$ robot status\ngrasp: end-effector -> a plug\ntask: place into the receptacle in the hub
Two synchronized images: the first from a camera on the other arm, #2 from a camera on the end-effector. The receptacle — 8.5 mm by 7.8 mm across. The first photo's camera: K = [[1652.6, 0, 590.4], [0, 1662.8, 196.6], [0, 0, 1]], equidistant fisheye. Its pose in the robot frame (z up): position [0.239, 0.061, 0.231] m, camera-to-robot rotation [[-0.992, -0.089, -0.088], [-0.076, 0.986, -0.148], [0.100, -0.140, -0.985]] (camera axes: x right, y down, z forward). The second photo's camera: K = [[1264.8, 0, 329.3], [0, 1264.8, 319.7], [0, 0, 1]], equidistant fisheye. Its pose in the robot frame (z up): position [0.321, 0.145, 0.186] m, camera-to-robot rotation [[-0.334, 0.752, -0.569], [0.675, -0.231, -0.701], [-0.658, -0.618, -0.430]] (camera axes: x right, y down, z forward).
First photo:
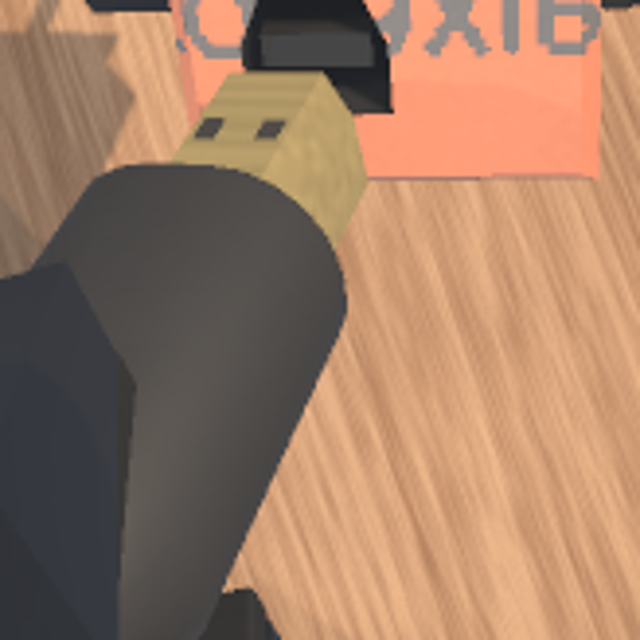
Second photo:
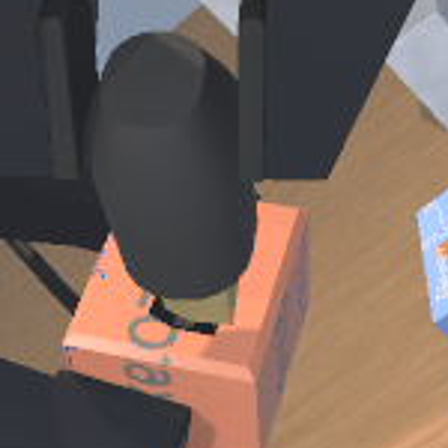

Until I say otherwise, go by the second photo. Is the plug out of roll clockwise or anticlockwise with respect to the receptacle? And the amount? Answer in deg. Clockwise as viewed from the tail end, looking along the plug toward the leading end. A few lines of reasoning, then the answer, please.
Across its leading end, its midline runs from [169, 285] to [238, 291]
Matched to the receptacle, that would run from [170, 281] to [237, 294]
So it's rolled about 7° anticlockwise
So: 7° anticlockwise

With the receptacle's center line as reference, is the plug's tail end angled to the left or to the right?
Left

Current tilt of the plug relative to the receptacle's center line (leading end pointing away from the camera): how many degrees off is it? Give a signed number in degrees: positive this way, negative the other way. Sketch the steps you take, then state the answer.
Leading end at [203, 288]
30 mm back along its center line: [165, 132]
If it were straight, that would be at [182, 74]
The difference has a component of 49.0 px nearer to the camera
At about 7.96 px/mm, that's 49.0 / 7.96 = 6.2 mm
Its tail end leans asin(6.2 / 30) = 12° that way, so its leading end points further from the camera
So: 12

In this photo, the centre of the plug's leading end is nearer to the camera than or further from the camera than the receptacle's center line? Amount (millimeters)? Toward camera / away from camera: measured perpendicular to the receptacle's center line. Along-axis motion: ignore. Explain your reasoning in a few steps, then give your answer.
The second photo: leading end at [203, 288], receptacle at [190, 298]
The first photo: leading end at [291, 125], receptacle at [315, 58]
Let g be the gap along the axis, d the offset away from the second photo's camera, and s the offset to the right in the second photo
s ≈ 1.5 mm
In the second photo it looks 0.9 mm out along the axis: 0.62 g + 0.79 d - 0.01 s = 0.9
In the first photo it looks 3.9 mm out along the axis: 0.55 g - 0.51 d + 0.67 s = 3.9
Solving: g = 3.7 mm, d = -1.7 mm
So: 1.7 mm nearer
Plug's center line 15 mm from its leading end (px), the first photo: [189, 299]
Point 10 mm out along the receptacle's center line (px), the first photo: [292, 161]
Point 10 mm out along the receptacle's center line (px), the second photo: [183, 238]
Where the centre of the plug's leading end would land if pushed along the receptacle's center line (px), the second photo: [205, 309]
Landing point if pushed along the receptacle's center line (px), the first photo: [299, 88]

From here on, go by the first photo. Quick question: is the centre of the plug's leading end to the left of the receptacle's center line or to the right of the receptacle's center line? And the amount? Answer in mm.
0.5 mm left
